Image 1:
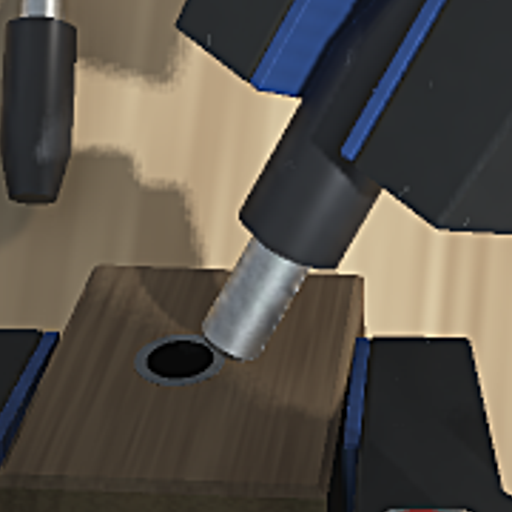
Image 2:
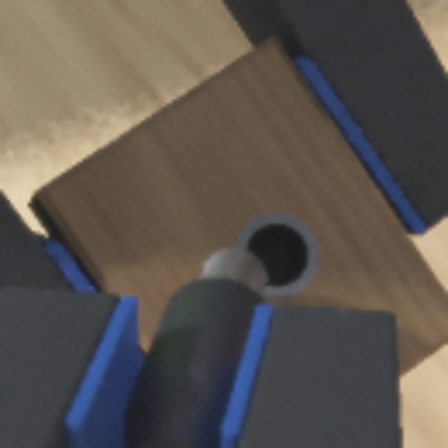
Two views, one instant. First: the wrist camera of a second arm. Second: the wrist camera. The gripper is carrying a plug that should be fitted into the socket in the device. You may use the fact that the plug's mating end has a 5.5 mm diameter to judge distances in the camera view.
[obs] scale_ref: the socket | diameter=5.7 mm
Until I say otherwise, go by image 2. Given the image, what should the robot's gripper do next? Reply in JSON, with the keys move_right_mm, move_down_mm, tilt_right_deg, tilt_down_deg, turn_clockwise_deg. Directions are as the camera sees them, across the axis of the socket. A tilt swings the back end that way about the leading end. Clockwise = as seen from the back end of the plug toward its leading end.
{"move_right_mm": 3.9, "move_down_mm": -1.7, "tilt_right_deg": 15, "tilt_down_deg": -27, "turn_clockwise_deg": 0}
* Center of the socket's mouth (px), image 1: (180, 359)
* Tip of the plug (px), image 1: (226, 348)
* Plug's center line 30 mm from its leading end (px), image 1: (402, 41)
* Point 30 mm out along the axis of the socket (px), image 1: (155, 31)
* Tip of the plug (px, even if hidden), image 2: (236, 272)
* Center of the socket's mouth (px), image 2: (276, 255)
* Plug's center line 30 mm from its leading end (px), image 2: (180, 443)
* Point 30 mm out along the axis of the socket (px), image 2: (345, 232)
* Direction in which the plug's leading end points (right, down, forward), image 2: [0.03, -0.39, 0.92]
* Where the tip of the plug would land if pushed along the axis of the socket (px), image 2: (233, 273)
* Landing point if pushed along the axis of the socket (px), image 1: (227, 367)
